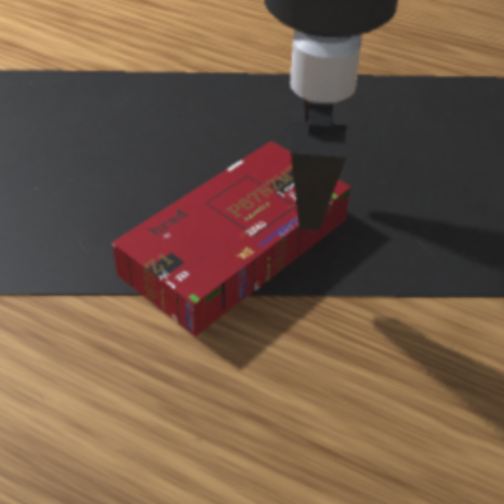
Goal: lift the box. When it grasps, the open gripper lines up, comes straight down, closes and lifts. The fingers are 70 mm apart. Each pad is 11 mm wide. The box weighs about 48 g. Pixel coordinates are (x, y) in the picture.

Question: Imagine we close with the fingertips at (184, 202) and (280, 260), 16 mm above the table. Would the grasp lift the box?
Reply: Yes
